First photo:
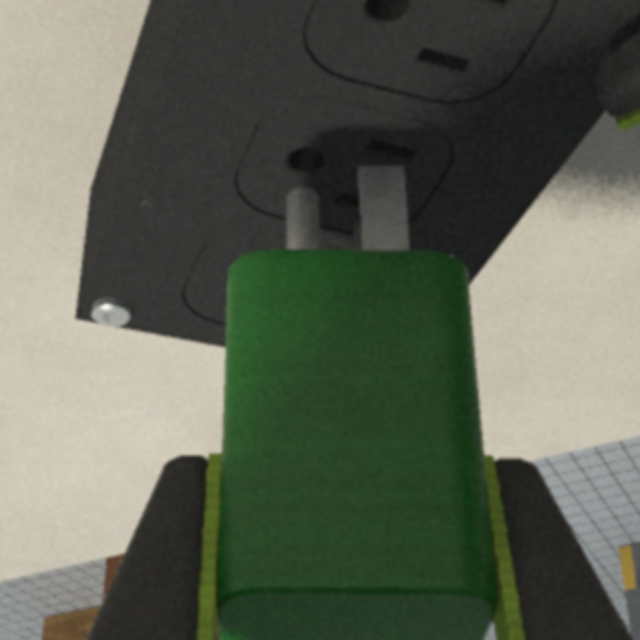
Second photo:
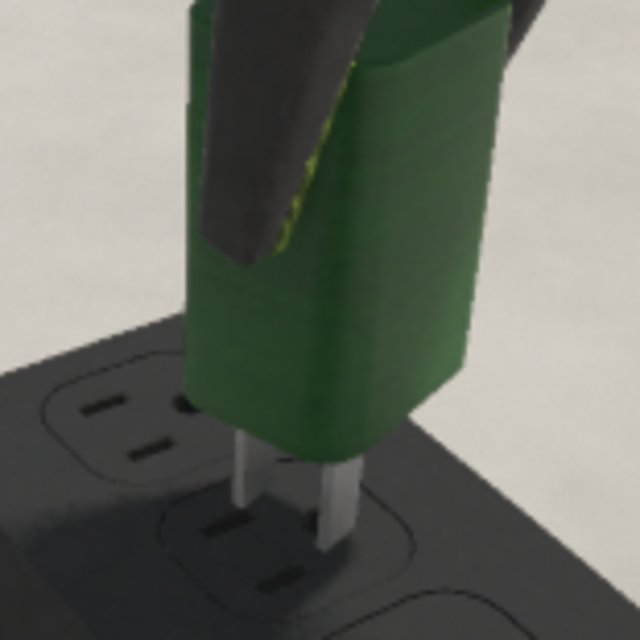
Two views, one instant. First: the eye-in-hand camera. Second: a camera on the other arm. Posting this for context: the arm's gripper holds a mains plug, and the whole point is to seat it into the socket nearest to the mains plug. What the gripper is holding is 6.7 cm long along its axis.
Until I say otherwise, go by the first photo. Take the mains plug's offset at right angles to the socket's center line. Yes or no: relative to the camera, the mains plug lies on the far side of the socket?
No
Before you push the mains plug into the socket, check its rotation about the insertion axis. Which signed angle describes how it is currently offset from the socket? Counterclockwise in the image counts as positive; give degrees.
+18°
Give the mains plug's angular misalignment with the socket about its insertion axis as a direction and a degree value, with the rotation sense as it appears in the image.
anticlockwise 18 deg
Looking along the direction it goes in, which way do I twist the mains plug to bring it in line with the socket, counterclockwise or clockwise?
Twist it 18° clockwise.
